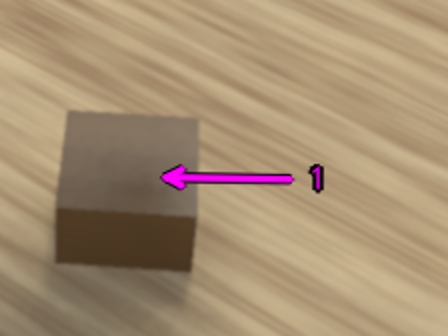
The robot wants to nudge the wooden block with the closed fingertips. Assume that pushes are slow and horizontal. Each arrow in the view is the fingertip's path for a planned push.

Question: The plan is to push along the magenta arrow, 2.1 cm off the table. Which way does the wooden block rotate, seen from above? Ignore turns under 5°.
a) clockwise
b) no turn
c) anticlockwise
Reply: b
